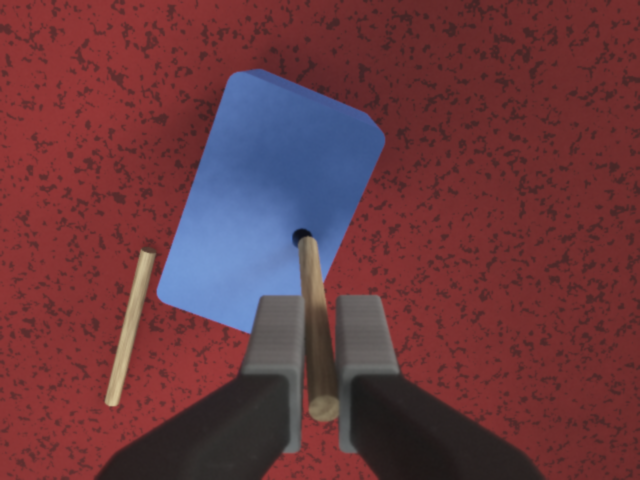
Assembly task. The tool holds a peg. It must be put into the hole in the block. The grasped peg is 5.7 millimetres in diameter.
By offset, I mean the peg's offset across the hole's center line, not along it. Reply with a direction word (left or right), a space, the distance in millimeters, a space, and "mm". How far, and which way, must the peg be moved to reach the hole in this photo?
left 1.9 mm

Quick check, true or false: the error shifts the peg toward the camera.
False

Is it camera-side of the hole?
No.

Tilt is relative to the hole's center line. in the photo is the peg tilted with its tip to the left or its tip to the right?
left

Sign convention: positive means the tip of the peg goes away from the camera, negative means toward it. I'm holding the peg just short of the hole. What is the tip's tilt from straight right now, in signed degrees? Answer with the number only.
-4

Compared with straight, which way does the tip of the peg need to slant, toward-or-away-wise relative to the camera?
Away from the camera
